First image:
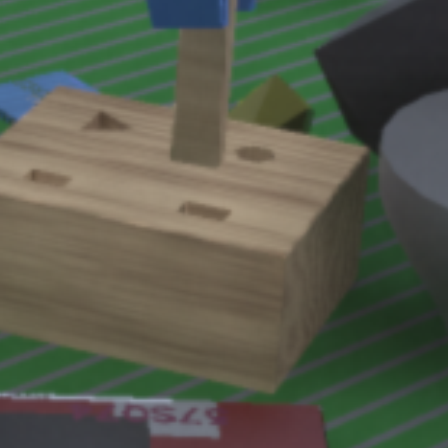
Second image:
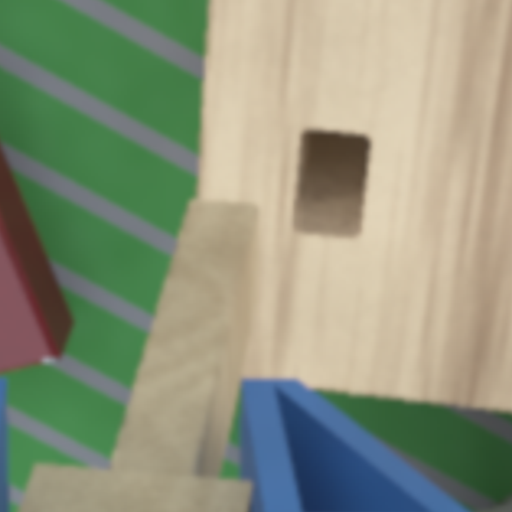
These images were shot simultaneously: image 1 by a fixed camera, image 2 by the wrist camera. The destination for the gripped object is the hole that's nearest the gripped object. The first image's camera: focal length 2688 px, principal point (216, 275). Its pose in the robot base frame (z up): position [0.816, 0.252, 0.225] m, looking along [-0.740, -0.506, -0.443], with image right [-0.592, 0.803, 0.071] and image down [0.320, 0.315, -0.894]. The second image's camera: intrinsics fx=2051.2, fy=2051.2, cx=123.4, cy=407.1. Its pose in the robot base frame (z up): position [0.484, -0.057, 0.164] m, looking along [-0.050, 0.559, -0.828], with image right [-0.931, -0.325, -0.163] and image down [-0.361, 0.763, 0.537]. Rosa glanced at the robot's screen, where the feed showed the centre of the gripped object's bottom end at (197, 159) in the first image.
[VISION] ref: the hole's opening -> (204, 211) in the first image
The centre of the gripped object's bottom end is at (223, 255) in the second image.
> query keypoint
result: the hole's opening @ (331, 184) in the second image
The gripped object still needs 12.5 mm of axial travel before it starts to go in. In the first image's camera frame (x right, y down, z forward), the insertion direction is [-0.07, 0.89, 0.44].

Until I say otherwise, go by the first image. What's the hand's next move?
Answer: Turn the gripped object 3° clockwise, as seen from its back end. Move the gripped object 0.0019 m to the right and 0.0062 m away from the viewer. Then guide it straight in.
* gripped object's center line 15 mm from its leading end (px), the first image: (203, 78)
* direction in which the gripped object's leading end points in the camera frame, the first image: [-0.07, 0.89, 0.44]
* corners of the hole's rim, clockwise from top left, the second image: (301, 127), (372, 134), (360, 240), (291, 232)
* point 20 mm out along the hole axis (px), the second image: (307, 319)
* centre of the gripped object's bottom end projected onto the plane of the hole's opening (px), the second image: (244, 175)
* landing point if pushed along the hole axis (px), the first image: (192, 225)
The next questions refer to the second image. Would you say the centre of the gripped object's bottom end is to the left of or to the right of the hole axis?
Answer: left
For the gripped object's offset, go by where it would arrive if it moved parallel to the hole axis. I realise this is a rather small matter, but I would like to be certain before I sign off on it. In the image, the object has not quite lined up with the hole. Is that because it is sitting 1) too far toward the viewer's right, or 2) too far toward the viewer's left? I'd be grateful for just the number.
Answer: 2
